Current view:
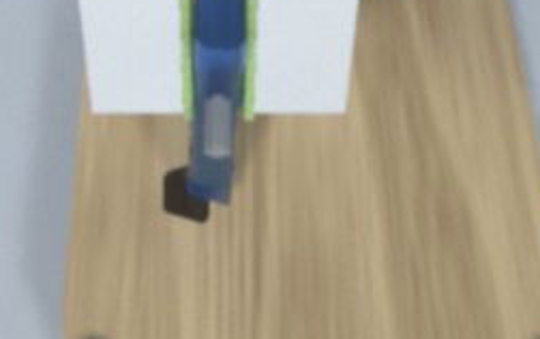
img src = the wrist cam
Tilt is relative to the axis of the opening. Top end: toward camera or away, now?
toward

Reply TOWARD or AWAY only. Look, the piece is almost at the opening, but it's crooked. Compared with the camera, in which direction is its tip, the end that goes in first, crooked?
AWAY

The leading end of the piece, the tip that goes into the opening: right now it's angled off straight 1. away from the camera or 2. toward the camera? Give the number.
1

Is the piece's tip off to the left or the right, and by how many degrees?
The left, 2°

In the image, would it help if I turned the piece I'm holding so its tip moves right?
Yes

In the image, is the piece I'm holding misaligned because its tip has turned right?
No

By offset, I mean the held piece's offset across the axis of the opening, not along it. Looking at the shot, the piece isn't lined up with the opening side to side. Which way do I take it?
Left

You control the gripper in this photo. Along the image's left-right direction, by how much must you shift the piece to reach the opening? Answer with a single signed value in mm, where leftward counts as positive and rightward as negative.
+3.9 mm

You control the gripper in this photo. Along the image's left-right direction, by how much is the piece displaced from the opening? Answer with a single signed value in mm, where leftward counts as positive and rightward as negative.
-3.9 mm
